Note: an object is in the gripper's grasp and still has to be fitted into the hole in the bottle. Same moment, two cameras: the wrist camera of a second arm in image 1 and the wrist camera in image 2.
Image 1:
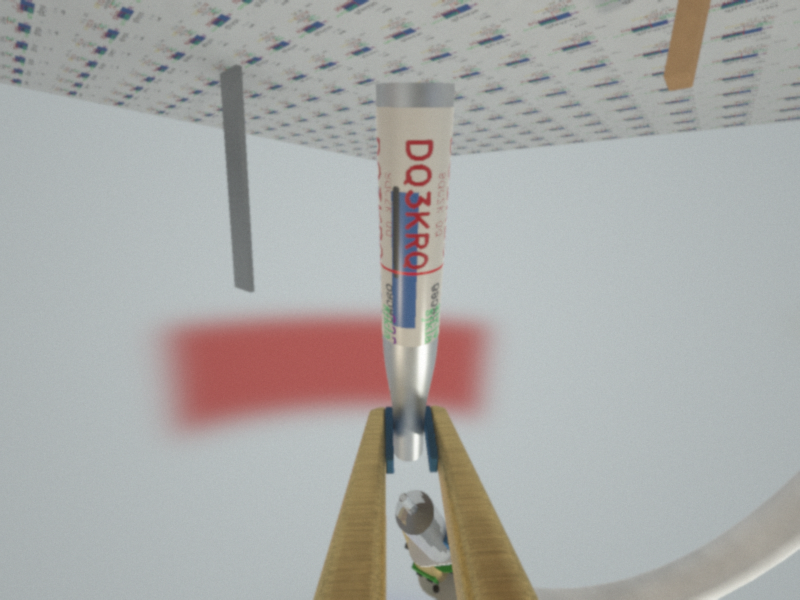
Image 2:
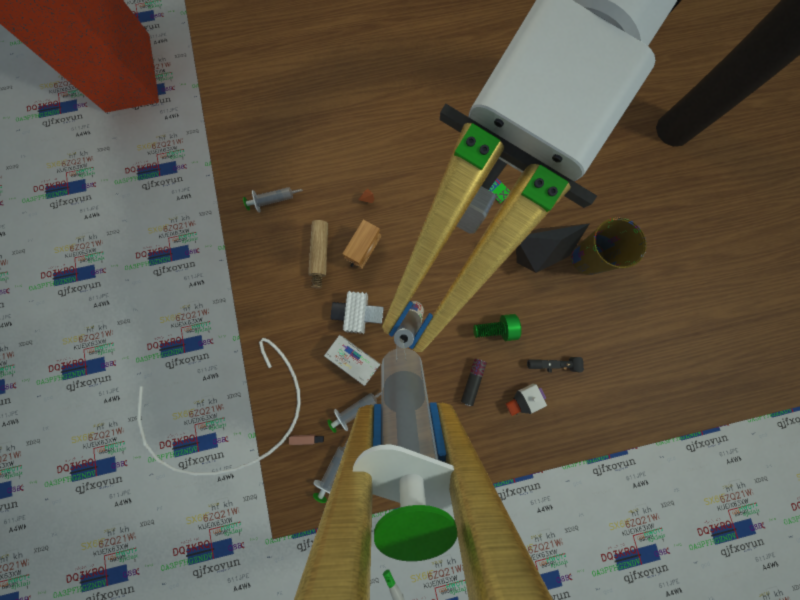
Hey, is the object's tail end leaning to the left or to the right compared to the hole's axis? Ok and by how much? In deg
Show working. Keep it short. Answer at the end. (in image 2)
Tip at [399, 341]
50 mm back along its center line: [406, 421]
If it were straight, that would be at [386, 376]
The difference has a component of 19.2 px to the right
At about 2.99 px/mm, that's 19.2 / 2.99 = 6.4 mm
Its tail end leans asin(6.4 / 50) = 7° that way, so its tip points to the left
Answer: 7 degrees right
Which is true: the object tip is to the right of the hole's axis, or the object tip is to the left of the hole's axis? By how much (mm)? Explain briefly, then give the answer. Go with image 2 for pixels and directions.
Tip at [399, 341], hole at [403, 338]
Gap along the axis ≈ 23.8 mm
Pushed straight in, it lands at [403, 331]
Its miss has a component of 0.2 px to the right
Scale that way ≈ 1.86 px/mm
Offset = 0.2 / 1.86 = 0.1 mm
Answer: 0.1 mm right
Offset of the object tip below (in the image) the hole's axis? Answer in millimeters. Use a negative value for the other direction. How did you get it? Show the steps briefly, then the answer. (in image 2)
Tip at [399, 341], hole at [403, 338]
Gap along the axis ≈ 23.8 mm
Pushed straight in, it lands at [403, 331]
Its miss has a component of 7.0 px toward the top of the picture
Scale that way ≈ 1.84 px/mm
Offset = 7.0 / 1.84 = 3.8 mm
Answer: -3.8
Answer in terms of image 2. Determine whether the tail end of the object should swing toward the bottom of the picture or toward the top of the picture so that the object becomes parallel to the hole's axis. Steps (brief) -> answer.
Tip at [399, 341]
50 mm back along its center line: [406, 421]
If it were straight, that would be at [386, 376]
The difference has a component of 48.4 px toward the bottom of the picture
At about 2.89 px/mm, that's 48.4 / 2.89 = 16.7 mm
Its tail end leans asin(16.7 / 50) = 20° that way, so its tip points toward the top of the picture
Answer: up
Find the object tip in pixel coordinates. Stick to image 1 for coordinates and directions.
[402, 497]
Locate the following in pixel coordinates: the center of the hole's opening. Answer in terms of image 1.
[408, 449]
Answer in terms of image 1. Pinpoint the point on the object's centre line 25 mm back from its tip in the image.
[418, 516]
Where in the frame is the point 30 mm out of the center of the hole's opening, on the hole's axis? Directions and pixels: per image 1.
[407, 498]
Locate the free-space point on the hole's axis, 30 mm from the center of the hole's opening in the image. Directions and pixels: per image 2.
[398, 353]
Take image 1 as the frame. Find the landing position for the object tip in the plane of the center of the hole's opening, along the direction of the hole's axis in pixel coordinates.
[403, 457]
